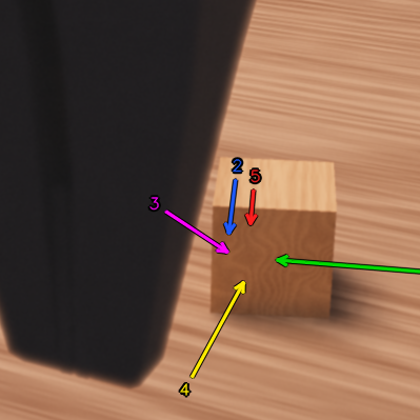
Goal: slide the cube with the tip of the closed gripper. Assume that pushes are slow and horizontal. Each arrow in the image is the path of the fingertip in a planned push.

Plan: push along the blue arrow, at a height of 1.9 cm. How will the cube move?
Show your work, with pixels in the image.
The push goes from [235, 180] to [228, 232].
In the image, it goes mostly down.
The center of mass is at [273, 235].
The push's line passes left of the center of mass.
Pushing down, left of the center of mass, turns it counterclockwise.
Answer: It slides, and turns counterclockwise by about 25° (seen from above).
